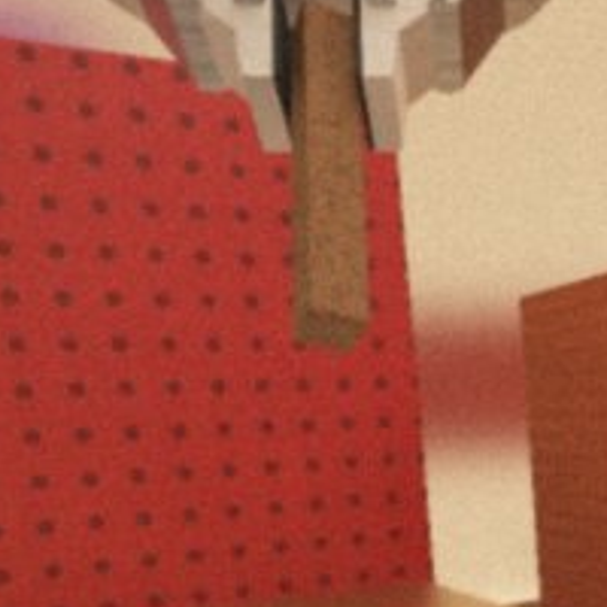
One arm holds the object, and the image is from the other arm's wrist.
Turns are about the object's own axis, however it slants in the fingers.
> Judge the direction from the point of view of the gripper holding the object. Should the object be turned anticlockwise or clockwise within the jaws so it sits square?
clockwise
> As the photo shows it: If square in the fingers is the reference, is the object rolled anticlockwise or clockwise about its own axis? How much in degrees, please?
28° clockwise
